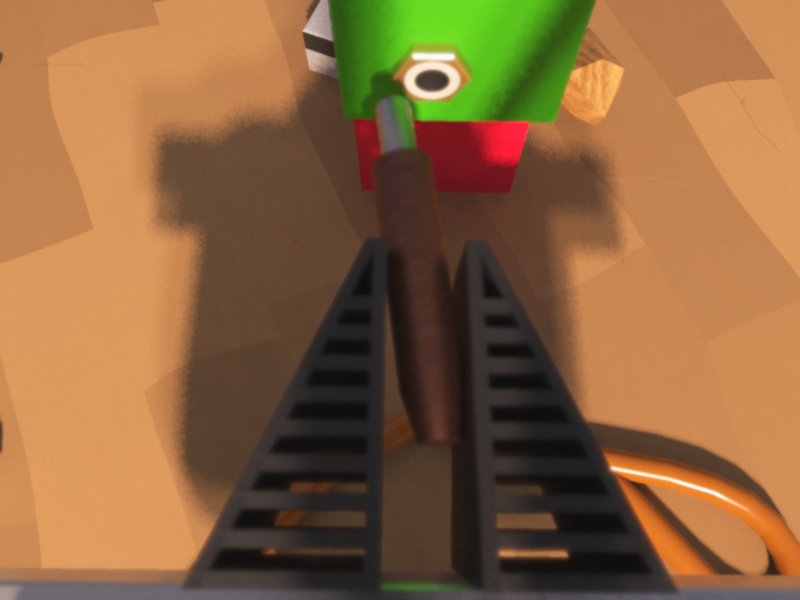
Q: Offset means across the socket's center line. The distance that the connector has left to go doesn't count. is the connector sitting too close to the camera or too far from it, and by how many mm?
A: too close to the camera, 2.6 mm

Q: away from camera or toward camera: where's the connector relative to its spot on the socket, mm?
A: toward camera, 2.6 mm

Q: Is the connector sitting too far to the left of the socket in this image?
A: Yes

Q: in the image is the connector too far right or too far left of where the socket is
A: too far left

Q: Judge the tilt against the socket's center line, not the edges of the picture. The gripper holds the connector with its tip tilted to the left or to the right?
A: The tip is tilted to the left.

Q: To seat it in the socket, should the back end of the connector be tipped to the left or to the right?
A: left

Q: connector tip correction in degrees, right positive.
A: 9
